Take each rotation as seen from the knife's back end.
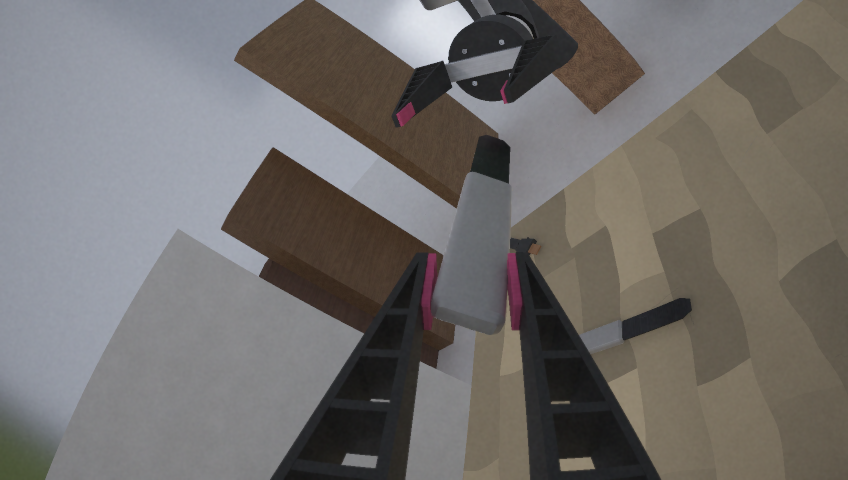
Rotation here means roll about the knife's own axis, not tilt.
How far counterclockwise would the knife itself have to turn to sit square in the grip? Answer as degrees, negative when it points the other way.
+18.3
